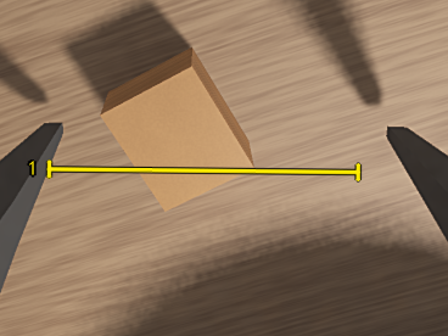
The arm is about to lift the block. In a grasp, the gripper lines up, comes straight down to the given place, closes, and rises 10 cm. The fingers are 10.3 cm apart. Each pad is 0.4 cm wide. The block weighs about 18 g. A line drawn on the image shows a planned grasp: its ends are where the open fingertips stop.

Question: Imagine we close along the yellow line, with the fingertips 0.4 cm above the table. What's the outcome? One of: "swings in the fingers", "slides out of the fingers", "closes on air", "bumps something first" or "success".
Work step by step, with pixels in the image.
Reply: Open fingertips: (49, 169) and (358, 172)
Way in: clear.
The fingers overlap it by 1.3 cm from their tips.
They meet a corner or a slope.
That's too steep for friction to hold.
Answer: slides out of the fingers
